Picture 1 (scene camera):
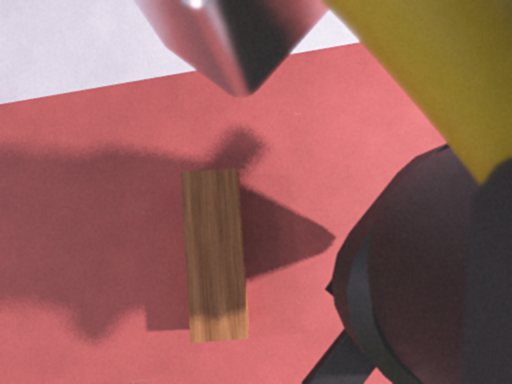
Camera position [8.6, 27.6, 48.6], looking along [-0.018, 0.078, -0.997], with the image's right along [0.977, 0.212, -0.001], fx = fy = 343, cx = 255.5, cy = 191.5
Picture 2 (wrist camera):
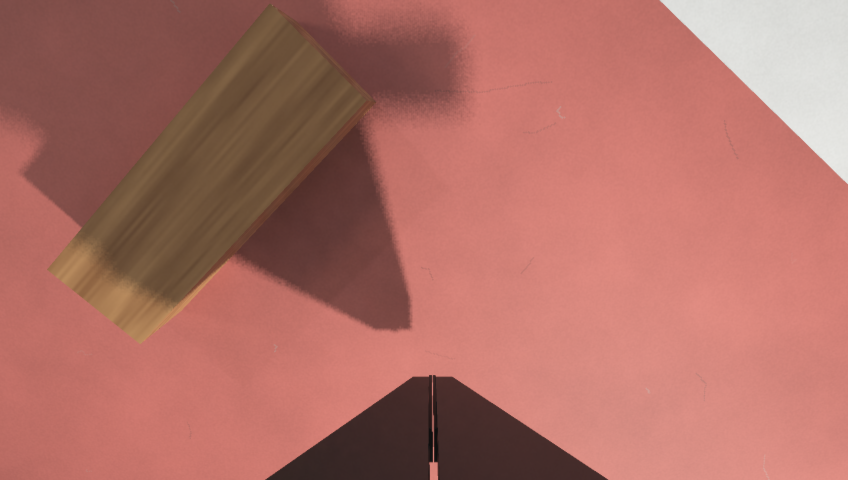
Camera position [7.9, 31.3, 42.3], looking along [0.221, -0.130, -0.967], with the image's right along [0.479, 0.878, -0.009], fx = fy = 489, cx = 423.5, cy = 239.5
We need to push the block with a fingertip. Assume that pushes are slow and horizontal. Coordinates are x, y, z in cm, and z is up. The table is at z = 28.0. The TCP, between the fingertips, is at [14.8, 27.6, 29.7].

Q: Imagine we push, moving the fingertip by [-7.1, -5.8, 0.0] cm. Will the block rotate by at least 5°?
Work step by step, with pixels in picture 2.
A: The push goes from [432, 390] to [121, 275].
In picture 2, it goes mostly left.
The center of mass is at [218, 182]. Projected to the push's height, it's at [208, 185].
The push's line passes below the center of mass.
Pushing left, below the center of mass, turns it clockwise.
Answer: Yes
